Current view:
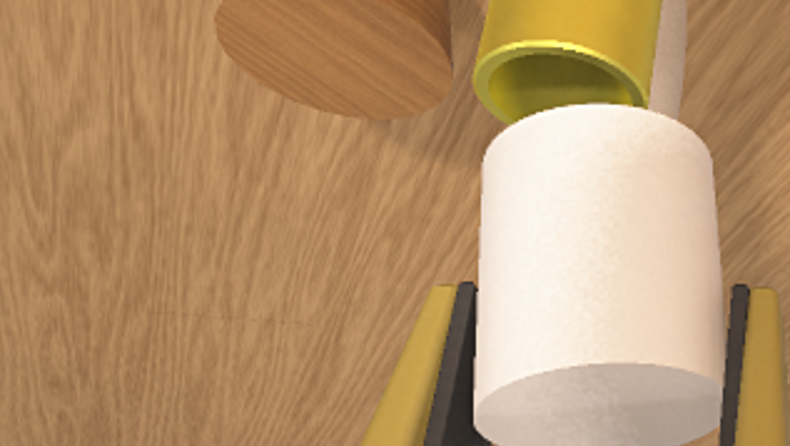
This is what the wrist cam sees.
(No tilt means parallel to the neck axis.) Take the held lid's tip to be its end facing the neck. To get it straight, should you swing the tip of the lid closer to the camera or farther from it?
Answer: closer
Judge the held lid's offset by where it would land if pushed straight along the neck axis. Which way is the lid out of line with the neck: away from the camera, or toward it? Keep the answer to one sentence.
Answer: It is out of line away from the camera.
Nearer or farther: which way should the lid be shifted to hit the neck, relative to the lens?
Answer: Nearer
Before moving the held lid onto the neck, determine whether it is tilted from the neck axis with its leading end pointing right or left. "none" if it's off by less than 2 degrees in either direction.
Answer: left
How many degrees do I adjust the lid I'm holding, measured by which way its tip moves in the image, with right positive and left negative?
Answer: 8°
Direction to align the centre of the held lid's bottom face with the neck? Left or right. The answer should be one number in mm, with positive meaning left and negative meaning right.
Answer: 5
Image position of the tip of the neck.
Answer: (561, 98)
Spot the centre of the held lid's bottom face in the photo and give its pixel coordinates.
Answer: (600, 169)
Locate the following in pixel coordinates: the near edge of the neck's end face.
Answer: (568, 46)
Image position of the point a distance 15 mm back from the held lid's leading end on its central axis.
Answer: (603, 301)
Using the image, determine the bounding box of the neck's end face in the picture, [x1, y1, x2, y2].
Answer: [471, 43, 647, 145]
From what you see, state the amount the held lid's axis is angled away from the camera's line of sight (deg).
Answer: 56
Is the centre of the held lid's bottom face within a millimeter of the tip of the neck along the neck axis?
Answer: no
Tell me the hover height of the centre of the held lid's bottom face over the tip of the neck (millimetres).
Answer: 5
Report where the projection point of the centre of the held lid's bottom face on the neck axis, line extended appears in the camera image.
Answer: (553, 140)
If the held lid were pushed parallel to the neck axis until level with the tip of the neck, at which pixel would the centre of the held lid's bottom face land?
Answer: (606, 128)
